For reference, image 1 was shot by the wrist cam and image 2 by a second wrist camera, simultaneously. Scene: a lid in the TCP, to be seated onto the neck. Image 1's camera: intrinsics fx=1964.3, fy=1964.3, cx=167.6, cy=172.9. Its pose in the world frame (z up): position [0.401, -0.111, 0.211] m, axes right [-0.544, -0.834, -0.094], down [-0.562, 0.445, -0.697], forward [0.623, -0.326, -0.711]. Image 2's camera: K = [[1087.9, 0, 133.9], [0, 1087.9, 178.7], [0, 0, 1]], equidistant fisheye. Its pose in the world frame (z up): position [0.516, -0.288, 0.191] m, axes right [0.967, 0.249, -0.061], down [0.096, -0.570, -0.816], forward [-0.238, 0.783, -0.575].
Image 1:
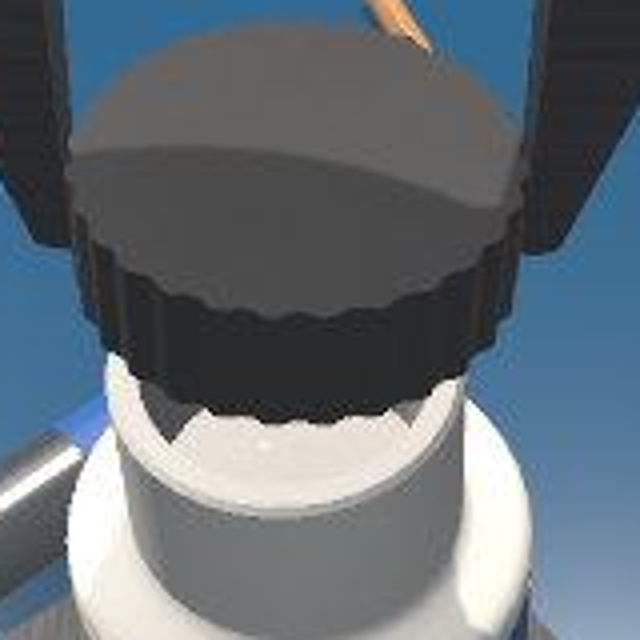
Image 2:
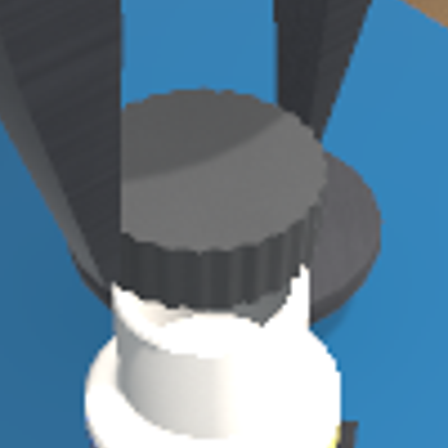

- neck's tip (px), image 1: [283, 362]
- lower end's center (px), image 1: [295, 261]
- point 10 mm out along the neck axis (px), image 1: [277, 284]
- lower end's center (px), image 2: [201, 222]
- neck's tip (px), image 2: [210, 283]
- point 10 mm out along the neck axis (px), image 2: [209, 231]
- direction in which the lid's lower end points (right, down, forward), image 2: [0.04, 0.76, 0.65]
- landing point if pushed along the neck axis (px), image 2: [203, 287]
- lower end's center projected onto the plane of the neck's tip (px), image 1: [302, 361]
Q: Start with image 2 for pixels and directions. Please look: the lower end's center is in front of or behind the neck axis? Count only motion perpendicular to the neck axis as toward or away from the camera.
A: in front
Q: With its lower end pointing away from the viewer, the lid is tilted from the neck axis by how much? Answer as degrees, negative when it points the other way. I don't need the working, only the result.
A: 6
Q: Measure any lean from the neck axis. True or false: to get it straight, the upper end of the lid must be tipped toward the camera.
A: False
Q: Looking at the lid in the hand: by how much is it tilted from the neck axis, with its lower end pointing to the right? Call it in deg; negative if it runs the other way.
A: -1
